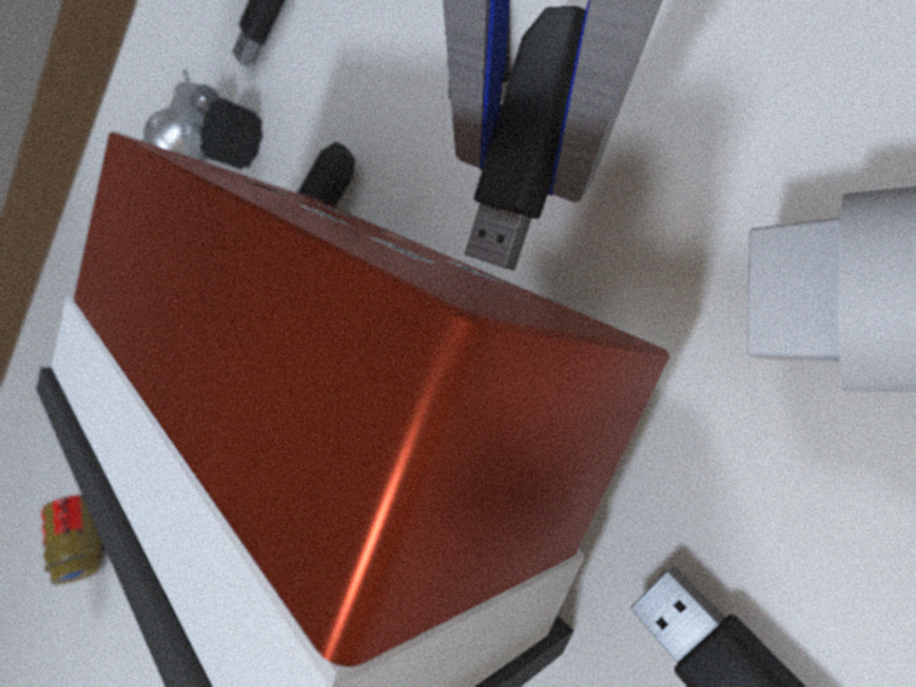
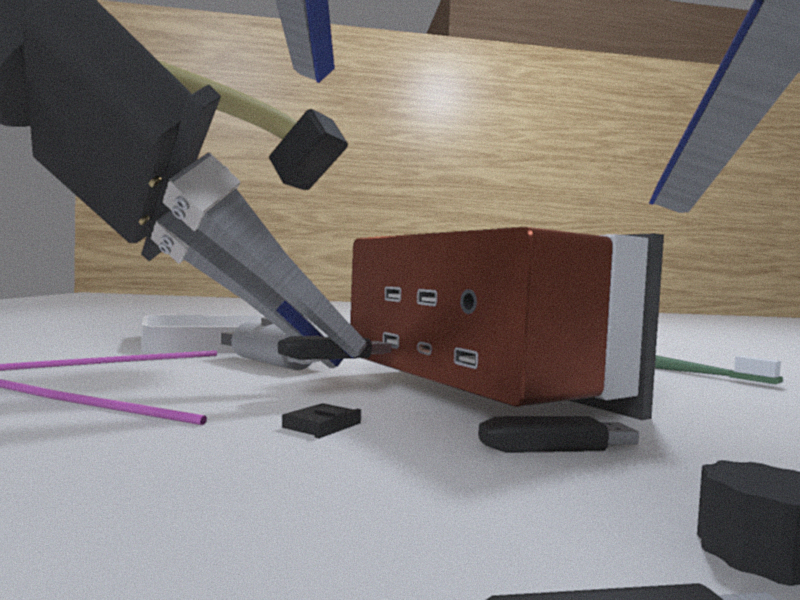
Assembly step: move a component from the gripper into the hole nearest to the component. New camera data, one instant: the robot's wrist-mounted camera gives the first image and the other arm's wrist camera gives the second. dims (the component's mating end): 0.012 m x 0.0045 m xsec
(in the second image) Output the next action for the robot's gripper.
Tilt the component's tail end 3.1° away from the camera, pivoting on its tip. Move the component 3.2 mm up in the image and 1.2 mm towards the camera. Then slide it straight in.

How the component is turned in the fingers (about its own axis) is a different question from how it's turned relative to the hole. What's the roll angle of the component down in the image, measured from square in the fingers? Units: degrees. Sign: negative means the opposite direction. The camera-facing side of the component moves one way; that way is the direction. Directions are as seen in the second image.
20.4

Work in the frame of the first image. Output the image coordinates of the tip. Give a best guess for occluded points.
(489, 262)

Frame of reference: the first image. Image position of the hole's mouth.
(473, 271)

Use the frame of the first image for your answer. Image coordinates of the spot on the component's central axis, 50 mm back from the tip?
(562, 28)

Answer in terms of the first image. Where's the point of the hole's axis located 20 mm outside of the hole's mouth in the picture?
(506, 183)

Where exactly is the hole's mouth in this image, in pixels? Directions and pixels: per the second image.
(390, 340)

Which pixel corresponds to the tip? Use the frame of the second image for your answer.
(384, 347)

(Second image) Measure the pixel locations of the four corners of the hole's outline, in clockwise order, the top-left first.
(384, 333), (397, 336), (397, 347), (383, 343)

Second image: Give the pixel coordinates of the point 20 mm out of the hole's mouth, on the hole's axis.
(354, 341)

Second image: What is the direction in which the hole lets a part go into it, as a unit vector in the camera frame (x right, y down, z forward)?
[0.84, 0.01, 0.54]

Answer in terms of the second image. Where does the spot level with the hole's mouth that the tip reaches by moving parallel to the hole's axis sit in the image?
(389, 346)

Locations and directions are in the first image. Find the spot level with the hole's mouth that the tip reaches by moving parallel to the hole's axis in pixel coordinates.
(484, 274)

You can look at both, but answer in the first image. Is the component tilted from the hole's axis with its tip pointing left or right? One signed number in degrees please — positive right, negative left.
3.5

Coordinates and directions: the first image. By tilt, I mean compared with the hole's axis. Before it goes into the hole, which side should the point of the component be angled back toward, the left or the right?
It should be angled back toward the left.

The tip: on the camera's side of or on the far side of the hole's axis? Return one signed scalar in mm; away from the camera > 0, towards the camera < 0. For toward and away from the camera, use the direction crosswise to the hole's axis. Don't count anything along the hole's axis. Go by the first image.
2.1

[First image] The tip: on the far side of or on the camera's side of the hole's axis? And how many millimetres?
Far side, 2.1 mm
